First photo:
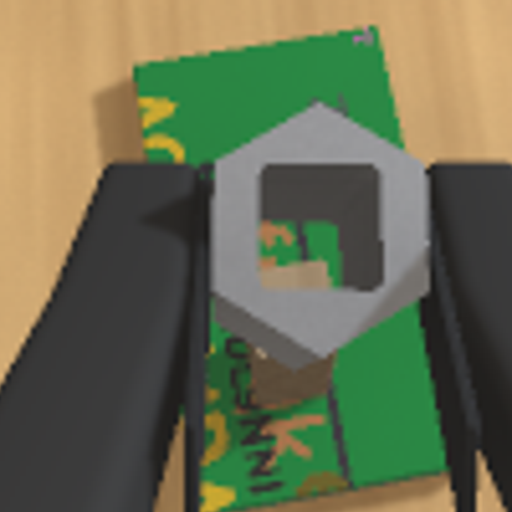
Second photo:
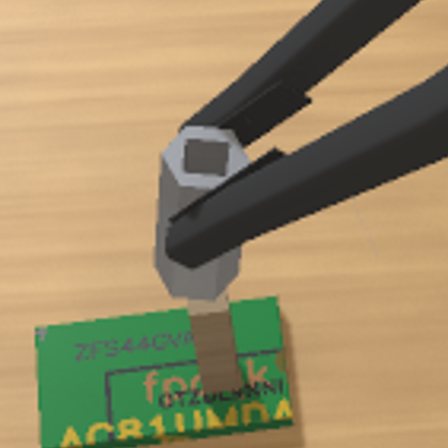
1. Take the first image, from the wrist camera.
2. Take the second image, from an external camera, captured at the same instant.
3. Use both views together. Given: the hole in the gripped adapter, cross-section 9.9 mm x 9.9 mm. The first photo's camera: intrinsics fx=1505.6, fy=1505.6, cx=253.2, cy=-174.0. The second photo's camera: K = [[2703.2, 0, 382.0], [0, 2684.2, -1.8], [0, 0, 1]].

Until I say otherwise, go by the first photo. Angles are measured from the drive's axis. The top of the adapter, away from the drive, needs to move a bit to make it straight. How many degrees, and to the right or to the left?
2° to the left

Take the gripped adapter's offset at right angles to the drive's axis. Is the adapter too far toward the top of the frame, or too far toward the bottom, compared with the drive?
Too far toward the top

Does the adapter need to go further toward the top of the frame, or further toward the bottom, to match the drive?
Further toward the bottom

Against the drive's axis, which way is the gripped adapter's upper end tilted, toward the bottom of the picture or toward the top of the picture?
down

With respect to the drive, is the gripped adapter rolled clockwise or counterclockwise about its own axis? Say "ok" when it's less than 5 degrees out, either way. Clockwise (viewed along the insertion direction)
clockwise
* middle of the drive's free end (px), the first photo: (292, 307)
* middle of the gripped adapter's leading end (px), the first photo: (293, 271)
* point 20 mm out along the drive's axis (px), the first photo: (297, 264)
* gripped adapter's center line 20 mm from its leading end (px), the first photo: (304, 253)
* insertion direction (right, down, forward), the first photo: [0.00, 0.50, 0.87]
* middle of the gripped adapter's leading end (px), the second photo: (196, 270)
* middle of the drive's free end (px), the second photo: (207, 296)
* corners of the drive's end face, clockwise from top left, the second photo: (185, 283), (225, 277), (228, 310), (188, 315)
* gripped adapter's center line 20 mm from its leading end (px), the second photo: (200, 218)
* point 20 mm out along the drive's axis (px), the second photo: (198, 247)
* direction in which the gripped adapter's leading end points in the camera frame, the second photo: [-0.10, 0.67, 0.73]
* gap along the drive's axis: 11.0 mm
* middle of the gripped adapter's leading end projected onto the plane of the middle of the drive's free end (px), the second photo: (200, 297)
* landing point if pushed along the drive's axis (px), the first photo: (290, 294)
